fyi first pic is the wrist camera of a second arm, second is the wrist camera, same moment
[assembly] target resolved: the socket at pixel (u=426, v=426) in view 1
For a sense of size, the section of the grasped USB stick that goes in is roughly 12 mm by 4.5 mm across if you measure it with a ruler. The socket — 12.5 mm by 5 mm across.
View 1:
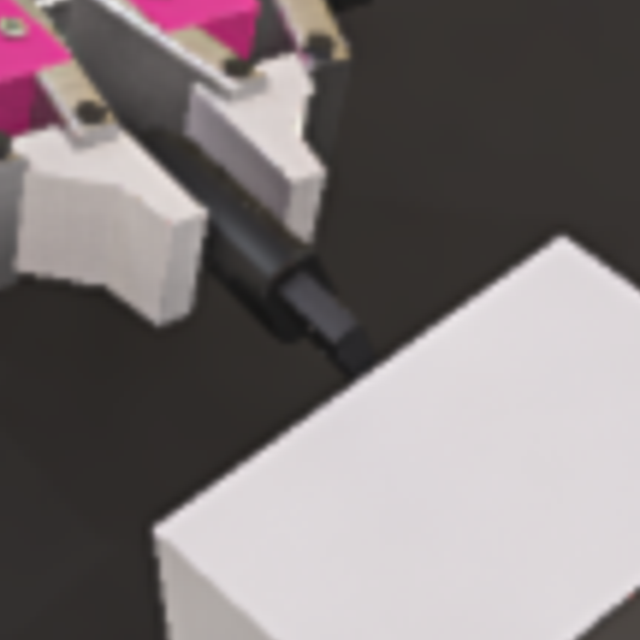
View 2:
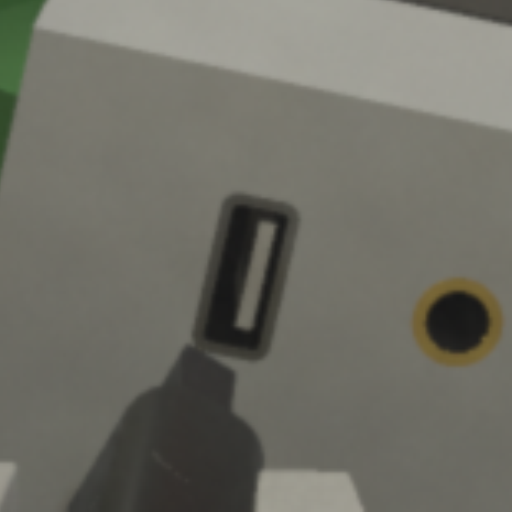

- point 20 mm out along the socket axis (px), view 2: (247, 388)
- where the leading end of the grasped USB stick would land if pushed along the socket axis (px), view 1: (452, 430)
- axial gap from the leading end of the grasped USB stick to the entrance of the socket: 17.7 mm
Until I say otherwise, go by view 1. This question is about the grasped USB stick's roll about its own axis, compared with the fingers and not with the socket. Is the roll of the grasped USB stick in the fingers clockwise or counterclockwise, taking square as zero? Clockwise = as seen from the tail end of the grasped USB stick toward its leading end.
clockwise
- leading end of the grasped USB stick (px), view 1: (357, 354)
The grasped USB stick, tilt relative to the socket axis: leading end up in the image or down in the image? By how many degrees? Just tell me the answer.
down, 4°
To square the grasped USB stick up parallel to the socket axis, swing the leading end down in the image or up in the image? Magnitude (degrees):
up, 4°
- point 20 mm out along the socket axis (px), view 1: (318, 338)
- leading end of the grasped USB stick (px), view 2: (172, 423)
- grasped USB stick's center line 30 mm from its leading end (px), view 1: (218, 223)
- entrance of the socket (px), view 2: (245, 277)
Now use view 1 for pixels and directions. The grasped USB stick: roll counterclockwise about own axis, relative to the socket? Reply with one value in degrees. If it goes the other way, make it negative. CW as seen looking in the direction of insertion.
-18
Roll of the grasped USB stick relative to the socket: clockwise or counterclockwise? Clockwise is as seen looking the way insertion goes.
clockwise
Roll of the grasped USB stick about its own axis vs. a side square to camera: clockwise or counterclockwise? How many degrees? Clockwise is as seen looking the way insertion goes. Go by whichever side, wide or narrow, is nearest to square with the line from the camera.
Unclear from this view: somewhere between 5° clockwise and 26° counterclockwise. A closer look or another angle would help.
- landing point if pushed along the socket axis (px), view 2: (180, 320)
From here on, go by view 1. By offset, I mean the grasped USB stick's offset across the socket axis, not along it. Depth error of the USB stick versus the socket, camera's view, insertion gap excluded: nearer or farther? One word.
farther
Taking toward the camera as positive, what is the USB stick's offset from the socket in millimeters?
-6.6 mm
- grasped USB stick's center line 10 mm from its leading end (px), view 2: (159, 489)
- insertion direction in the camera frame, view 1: [0.67, 0.58, -0.46]
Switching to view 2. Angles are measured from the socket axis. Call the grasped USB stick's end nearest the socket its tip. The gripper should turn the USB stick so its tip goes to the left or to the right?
So the tip goes to the left.
